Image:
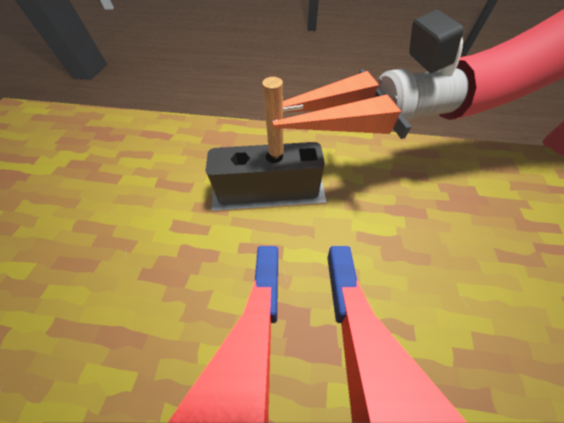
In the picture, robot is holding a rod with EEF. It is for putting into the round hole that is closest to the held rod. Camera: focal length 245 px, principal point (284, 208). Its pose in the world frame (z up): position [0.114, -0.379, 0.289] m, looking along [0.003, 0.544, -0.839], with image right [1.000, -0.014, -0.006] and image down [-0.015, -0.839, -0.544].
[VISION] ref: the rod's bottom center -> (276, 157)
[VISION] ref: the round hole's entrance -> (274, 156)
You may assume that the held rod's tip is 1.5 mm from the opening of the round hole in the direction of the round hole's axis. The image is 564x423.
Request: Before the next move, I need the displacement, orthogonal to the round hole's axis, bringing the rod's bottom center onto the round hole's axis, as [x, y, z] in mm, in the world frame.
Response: [-2.3, 2.7, 0.0]
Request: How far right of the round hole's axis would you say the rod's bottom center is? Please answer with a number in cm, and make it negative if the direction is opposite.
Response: 0.22
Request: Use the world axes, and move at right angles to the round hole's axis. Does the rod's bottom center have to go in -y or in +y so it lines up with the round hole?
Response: +y
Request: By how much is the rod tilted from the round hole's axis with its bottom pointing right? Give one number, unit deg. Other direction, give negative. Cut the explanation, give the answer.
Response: 0.0
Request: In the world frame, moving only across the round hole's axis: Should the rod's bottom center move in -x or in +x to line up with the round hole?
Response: -x
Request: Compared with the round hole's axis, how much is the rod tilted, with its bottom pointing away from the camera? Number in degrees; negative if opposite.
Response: 0.0
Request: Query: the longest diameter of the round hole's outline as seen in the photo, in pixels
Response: 18 px
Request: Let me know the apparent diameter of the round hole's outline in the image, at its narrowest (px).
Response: 13 px
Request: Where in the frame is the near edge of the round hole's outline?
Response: (274, 163)
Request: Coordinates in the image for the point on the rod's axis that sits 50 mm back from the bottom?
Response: (274, 123)
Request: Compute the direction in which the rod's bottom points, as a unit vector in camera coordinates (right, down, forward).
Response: [0.01, 0.54, 0.84]
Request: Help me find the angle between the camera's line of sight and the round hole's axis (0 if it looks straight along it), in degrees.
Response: 44.9 deg
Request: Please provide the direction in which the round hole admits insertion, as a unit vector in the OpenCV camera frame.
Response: [0.01, 0.54, 0.84]
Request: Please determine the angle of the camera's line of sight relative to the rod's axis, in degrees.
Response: 44.7 deg
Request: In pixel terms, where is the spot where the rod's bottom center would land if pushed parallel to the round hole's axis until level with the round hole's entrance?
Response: (276, 158)
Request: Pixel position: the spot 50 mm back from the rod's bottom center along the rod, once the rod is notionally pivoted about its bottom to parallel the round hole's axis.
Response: (274, 123)
